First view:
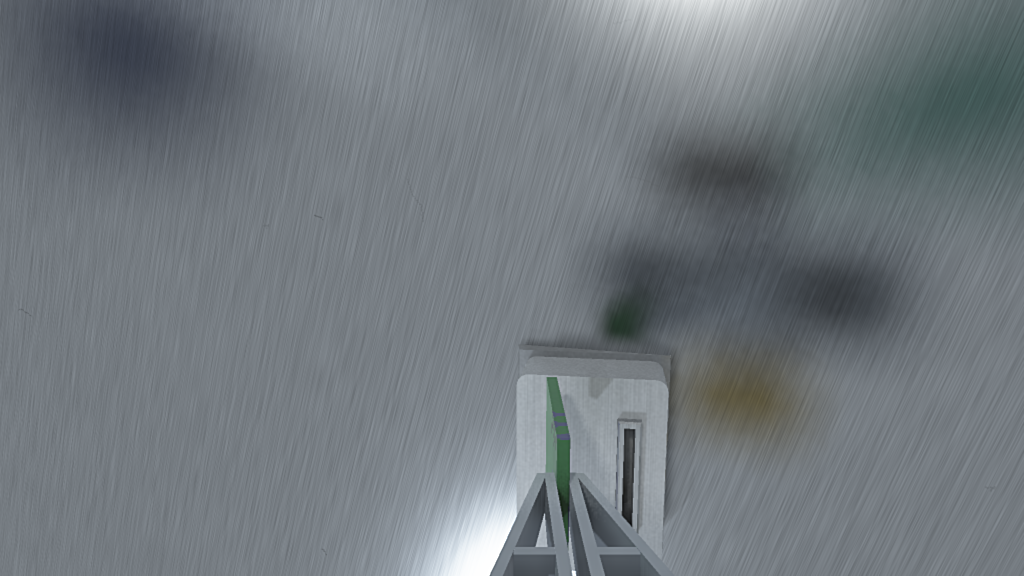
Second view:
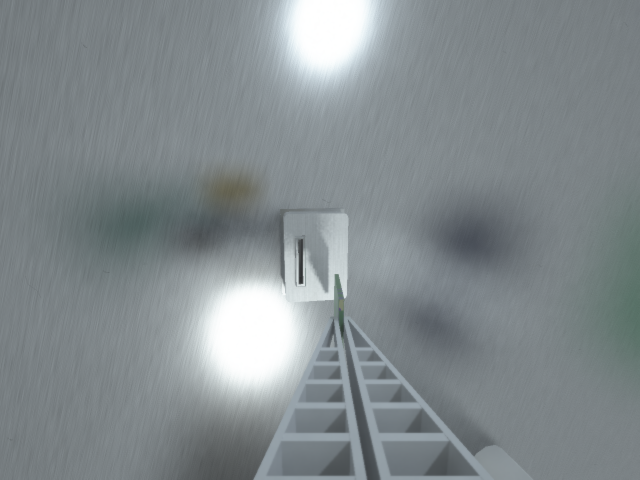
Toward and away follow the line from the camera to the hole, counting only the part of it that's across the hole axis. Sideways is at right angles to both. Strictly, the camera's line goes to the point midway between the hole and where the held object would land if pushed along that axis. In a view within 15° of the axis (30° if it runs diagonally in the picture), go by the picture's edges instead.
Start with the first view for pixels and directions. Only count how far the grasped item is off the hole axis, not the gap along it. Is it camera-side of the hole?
Yes.

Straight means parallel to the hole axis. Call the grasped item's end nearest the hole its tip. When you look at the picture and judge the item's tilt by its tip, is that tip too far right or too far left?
The tip is too far left.

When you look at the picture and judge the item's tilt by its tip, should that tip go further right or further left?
The tip should go further right.

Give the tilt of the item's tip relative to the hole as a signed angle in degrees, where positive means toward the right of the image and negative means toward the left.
-9°

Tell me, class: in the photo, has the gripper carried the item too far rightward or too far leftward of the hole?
It has carried it too far leftward.

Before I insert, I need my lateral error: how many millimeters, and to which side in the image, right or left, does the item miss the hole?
17.4 mm, left

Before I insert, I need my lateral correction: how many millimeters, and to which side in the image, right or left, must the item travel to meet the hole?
17.4 mm, right
